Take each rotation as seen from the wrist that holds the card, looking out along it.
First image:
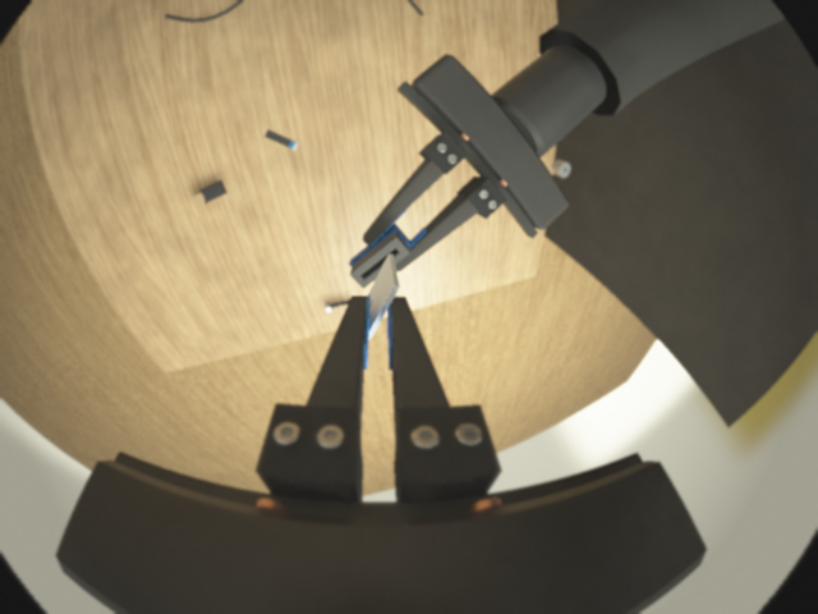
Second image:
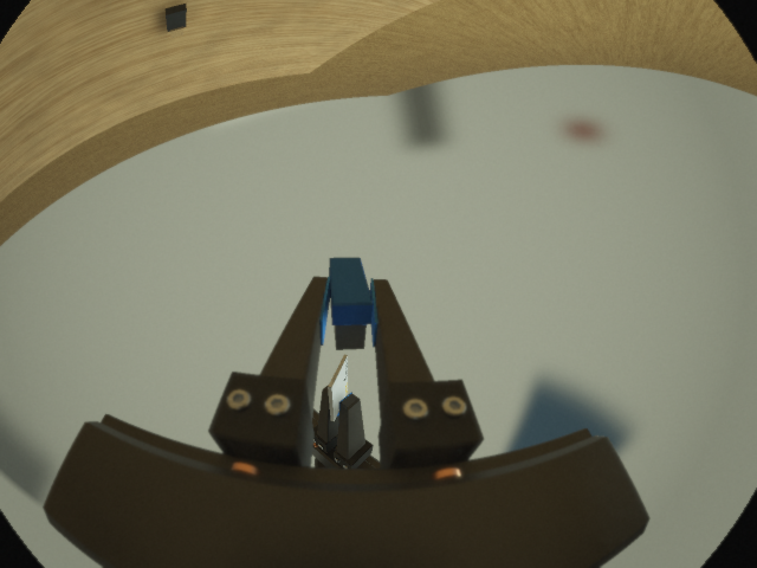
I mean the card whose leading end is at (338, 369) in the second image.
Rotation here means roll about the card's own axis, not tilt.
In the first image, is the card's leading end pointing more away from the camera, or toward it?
Away
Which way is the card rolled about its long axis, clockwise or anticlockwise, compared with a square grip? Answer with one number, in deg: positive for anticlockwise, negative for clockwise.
-24
